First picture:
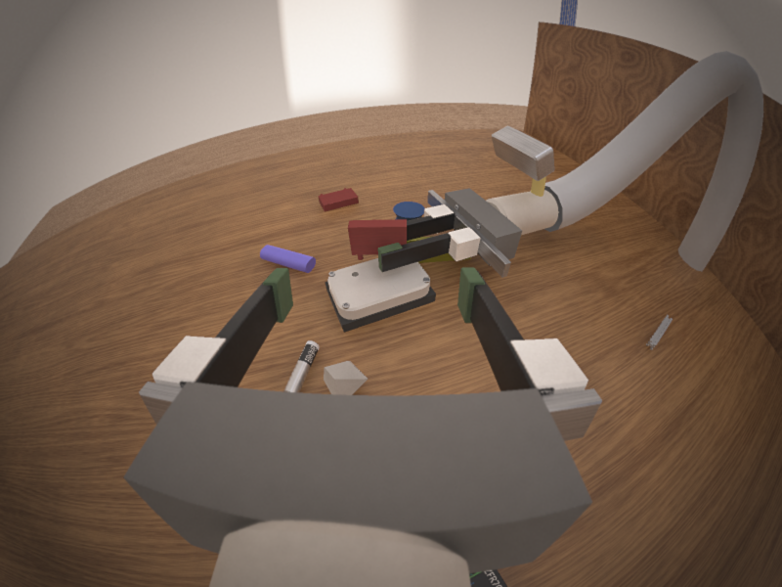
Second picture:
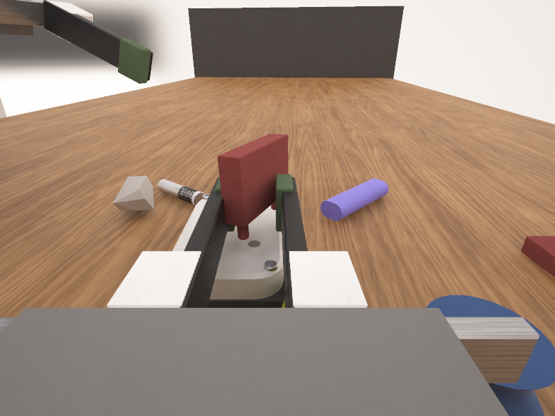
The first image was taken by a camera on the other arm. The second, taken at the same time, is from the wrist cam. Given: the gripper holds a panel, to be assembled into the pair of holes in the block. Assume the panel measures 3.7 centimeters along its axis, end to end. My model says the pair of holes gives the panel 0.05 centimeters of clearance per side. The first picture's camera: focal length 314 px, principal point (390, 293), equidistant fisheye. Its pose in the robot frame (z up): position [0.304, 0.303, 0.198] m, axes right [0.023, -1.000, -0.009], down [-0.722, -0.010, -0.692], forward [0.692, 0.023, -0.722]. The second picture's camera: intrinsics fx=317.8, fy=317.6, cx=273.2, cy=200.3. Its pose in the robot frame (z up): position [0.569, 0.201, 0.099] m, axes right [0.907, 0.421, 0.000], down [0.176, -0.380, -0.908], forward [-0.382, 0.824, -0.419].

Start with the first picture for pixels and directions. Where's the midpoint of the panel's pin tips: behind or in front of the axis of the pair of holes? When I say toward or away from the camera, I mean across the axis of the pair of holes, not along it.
behind
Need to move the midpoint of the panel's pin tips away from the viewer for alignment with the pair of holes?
no
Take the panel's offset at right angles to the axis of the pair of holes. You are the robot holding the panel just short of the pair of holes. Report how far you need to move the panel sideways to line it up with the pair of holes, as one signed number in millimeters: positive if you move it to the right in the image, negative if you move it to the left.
-6.0 mm
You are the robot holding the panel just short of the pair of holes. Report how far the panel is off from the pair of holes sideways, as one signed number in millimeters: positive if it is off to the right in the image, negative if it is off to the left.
+6.0 mm
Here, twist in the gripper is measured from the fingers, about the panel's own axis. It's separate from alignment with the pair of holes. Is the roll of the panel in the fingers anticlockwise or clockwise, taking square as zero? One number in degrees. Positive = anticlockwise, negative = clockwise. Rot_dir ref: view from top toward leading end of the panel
-25
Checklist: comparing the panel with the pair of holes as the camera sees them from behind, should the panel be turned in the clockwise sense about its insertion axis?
No
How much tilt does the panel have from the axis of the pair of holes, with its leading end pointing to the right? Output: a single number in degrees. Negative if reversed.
1
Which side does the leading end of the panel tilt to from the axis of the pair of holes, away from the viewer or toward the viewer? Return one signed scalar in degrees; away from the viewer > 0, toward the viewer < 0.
3
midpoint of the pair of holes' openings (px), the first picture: (373, 268)
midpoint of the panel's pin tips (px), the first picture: (380, 258)
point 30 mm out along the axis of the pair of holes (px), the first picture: (371, 240)
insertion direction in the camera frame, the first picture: [0.01, 0.69, 0.72]
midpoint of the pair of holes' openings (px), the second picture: (256, 225)
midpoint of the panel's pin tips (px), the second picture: (261, 222)
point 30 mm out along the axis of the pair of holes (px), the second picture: (254, 169)
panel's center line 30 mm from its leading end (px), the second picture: (257, 160)
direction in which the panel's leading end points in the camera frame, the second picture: [0.03, 0.92, 0.38]
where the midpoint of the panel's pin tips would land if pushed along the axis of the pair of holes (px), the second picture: (261, 233)
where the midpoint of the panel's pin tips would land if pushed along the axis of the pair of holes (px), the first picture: (380, 264)
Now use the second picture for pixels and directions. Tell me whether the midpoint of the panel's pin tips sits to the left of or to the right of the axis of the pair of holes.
right
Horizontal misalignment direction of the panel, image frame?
right
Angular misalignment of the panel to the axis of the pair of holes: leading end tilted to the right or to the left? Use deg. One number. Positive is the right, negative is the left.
2
